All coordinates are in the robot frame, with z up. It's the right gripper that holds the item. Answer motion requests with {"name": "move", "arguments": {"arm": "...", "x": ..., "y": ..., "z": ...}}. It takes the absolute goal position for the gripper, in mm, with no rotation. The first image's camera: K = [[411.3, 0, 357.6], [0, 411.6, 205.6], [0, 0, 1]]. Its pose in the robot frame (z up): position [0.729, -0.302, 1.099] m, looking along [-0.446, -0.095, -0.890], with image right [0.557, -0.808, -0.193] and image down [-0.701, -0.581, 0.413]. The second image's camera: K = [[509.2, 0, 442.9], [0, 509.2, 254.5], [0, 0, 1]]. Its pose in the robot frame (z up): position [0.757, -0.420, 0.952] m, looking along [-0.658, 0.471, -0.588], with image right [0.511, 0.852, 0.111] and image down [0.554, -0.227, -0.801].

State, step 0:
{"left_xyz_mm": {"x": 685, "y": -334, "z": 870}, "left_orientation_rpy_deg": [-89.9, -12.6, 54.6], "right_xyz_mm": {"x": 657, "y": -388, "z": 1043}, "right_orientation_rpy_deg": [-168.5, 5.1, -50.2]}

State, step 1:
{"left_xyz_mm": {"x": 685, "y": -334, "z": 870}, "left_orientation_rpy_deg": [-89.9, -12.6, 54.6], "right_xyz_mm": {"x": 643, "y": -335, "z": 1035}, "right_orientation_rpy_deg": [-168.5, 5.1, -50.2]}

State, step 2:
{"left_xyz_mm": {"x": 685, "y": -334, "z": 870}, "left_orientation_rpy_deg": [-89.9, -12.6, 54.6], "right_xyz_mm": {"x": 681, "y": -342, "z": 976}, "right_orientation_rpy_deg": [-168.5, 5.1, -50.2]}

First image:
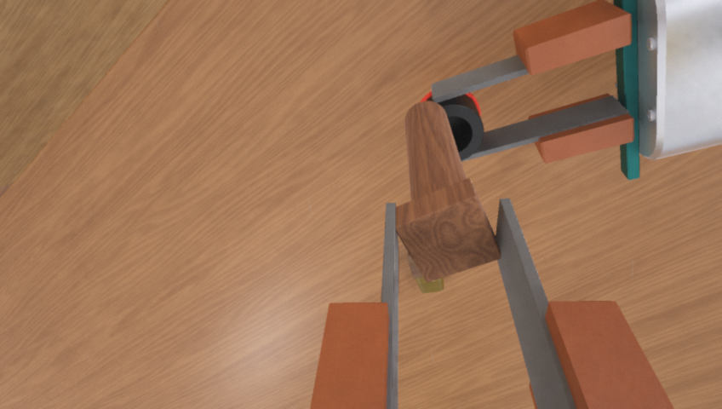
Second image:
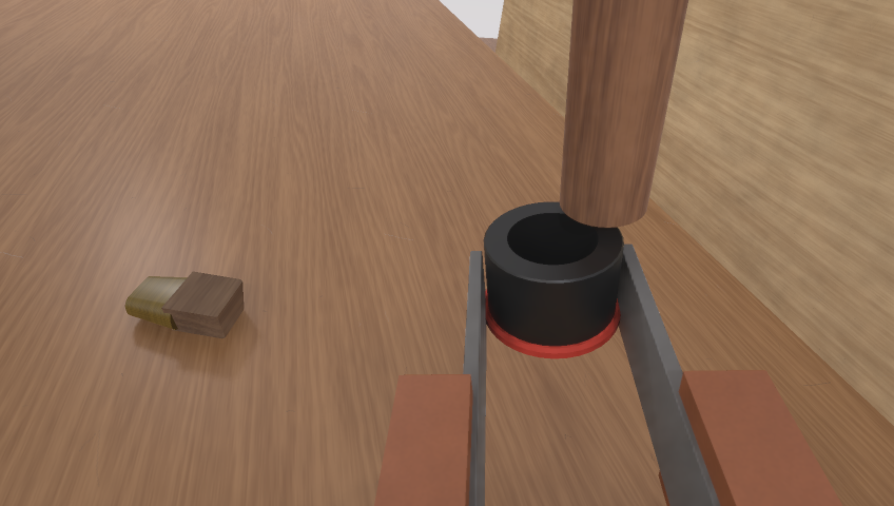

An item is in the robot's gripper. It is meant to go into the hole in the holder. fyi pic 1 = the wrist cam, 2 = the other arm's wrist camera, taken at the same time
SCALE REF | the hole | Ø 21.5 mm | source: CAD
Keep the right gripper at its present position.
{"name": "move", "arguments": {"arm": "right", "x": 681, "y": -342, "z": 976}}
